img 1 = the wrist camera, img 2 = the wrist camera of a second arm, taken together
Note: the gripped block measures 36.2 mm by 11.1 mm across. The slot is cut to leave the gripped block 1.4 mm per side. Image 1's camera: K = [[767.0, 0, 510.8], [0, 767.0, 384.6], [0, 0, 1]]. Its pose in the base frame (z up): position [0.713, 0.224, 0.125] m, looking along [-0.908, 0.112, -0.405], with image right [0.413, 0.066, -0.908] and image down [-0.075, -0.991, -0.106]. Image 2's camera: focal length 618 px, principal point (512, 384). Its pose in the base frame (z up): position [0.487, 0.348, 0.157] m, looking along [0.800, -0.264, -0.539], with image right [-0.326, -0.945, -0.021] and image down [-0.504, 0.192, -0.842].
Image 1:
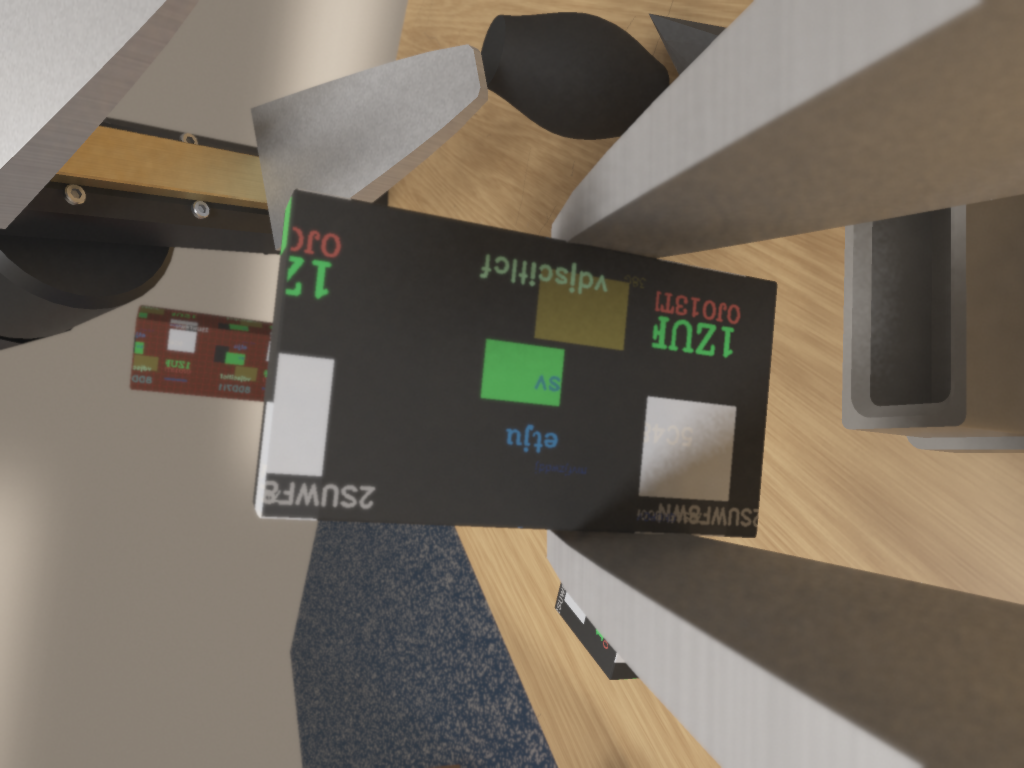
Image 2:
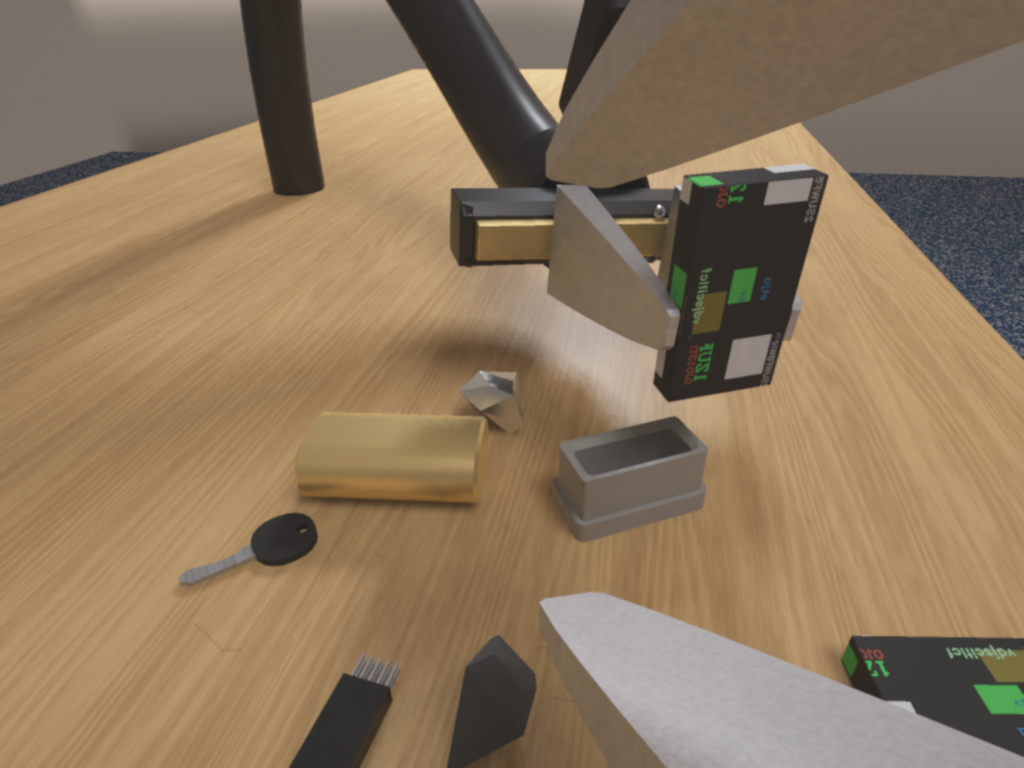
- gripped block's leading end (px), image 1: (743, 408)
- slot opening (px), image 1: (900, 277)
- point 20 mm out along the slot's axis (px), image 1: (802, 255)
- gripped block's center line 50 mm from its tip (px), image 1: (411, 369)
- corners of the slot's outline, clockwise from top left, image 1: (864, 171), (942, 140), (941, 400), (860, 405)
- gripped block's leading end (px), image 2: (711, 384)
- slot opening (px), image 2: (633, 446)
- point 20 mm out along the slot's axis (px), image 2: (638, 397)
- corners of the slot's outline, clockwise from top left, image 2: (572, 447), (672, 423), (694, 446), (589, 472)
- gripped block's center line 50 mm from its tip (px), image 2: (743, 235)
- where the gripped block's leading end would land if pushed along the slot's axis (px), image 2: (700, 443)
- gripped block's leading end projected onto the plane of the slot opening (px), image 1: (862, 422)

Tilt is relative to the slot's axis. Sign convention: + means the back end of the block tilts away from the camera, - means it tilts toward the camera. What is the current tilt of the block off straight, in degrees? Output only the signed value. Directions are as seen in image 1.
+2

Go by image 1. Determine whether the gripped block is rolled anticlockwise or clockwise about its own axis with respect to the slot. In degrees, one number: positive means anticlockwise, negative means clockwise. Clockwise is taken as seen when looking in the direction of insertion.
-4

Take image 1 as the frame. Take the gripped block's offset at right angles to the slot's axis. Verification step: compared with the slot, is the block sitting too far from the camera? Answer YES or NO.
YES

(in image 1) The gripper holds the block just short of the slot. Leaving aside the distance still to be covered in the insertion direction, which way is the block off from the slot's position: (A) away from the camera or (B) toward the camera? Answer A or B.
A

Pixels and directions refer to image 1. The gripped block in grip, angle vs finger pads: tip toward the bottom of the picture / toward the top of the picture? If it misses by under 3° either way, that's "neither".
down

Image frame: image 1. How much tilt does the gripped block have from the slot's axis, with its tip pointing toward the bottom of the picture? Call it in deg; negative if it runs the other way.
0

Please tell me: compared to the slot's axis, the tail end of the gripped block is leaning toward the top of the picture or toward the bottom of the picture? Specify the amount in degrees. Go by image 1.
0°

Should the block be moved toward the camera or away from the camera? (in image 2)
toward the camera

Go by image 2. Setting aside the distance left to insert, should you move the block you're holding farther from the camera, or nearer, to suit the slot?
Nearer

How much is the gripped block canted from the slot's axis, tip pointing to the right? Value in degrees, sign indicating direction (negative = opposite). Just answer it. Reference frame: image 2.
-1

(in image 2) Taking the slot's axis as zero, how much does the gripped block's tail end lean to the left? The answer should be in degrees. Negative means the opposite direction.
-1
